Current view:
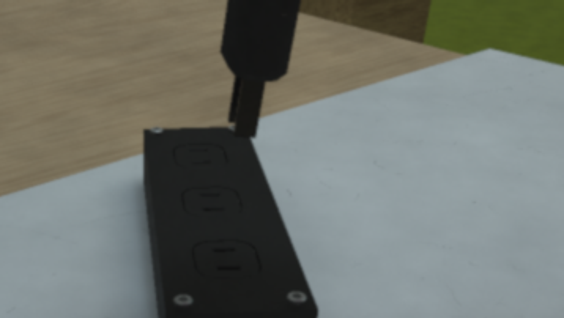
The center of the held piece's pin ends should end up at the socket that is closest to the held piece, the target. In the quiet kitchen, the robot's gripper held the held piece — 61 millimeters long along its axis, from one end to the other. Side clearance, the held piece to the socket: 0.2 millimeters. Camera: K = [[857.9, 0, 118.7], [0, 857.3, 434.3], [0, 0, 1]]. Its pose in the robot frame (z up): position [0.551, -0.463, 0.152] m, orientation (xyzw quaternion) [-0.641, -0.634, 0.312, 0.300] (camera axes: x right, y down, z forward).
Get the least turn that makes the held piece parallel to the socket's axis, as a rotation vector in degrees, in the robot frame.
[6, 2, 0]

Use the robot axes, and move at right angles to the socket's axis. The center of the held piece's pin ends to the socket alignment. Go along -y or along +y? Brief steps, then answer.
Move right ≈ -2.0 mm, along [0.13, 0.99, 0.00]
Move farther from the camera ≈ 2.6 mm, along [-0.99, 0.13, 0.00]
y: -2.0 × 0.99 + 2.6 × 0.13 = -1.6 mm
Answer: -y

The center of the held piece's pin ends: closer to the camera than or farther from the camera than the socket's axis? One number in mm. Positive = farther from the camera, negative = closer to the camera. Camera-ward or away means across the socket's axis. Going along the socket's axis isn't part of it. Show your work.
Tip at (241, 129), socket at (226, 258)
Gap along the axis ≈ 42.2 mm
Pushed straight in, it lands at (232, 262)
Its miss has a component of 3.8 px closer to the camera
Scale that way ≈ 1.46 px/mm
Offset = 3.8 / 1.46 = 2.6 mm
Answer: -2.6

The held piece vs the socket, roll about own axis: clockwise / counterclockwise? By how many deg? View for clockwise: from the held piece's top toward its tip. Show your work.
Across its tip, its midline runs from (230, 129) to (251, 130)
Matched to the socket, that would run from (230, 129) to (251, 130)
So it's rolled about 0°
Answer: 0°

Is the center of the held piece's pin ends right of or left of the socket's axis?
right

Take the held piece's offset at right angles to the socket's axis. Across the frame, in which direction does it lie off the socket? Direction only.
right

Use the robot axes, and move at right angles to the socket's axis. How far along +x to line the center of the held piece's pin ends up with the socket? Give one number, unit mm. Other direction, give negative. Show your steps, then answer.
Move right ≈ -2.0 mm, along [0.13, 0.99, 0.00]
Move farther from the camera ≈ 2.6 mm, along [-0.99, 0.13, 0.00]
x: -2.0 × 0.13 + 2.6 × -0.99 = -2.8 mm
Answer: -2.8

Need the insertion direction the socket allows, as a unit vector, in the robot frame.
[0.00, 0.00, -1.00]

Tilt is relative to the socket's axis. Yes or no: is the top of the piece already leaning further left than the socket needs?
no

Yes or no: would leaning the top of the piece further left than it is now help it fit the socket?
yes

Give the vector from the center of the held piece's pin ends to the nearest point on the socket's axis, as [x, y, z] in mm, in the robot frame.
[-2.9, -1.6, 0.0]
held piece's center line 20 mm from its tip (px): (253, 56)
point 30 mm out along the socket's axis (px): (231, 167)
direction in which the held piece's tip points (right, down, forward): [-0.08, 0.80, 0.60]
